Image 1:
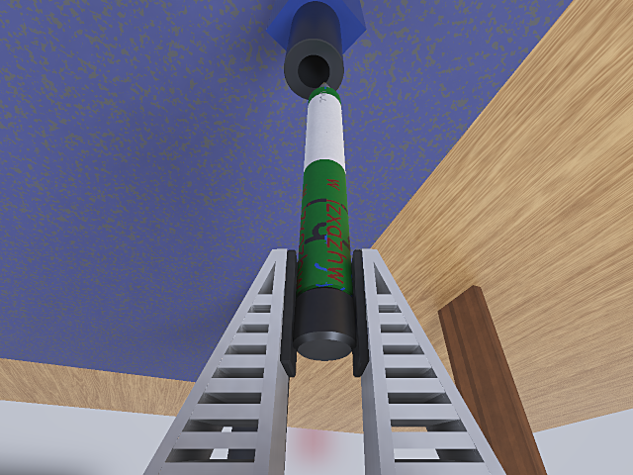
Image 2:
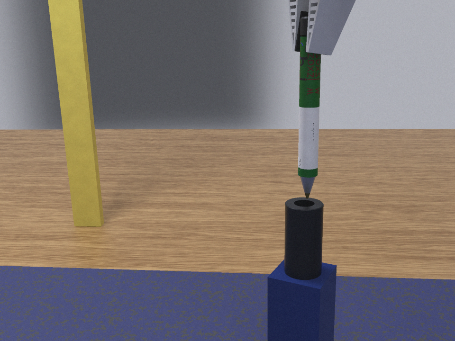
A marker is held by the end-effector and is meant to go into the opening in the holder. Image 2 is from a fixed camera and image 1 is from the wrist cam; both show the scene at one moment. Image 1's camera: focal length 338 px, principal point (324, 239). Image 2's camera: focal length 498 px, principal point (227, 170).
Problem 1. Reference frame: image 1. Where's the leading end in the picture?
(324, 83)
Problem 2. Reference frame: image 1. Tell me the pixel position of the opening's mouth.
(313, 72)
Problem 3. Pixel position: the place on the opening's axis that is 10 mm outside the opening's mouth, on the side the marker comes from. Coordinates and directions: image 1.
(313, 83)
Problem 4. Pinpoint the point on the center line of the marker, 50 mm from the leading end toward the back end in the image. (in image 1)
(324, 161)
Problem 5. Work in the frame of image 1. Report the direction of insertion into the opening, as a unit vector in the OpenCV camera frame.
[0.00, -0.76, 0.65]
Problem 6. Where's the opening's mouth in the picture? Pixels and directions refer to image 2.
(304, 203)
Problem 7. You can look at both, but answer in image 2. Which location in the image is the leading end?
(307, 198)
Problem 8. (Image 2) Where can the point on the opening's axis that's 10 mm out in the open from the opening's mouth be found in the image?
(304, 187)
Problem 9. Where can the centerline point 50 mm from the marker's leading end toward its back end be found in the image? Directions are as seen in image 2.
(309, 118)
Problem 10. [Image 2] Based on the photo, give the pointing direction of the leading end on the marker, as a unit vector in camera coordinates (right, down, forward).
[0.02, 0.96, 0.27]
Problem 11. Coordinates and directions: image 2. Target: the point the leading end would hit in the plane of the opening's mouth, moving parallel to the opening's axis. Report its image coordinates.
(307, 200)
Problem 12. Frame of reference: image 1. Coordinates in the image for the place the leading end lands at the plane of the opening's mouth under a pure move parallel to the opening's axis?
(324, 82)
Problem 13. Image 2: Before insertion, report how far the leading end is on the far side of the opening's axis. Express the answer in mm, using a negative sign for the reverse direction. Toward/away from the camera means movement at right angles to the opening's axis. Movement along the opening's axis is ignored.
5.4
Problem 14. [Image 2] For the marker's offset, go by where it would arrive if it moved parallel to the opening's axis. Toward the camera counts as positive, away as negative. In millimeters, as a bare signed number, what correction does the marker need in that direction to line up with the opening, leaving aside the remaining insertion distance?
5.4
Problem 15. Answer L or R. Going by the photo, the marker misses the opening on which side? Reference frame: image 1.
R
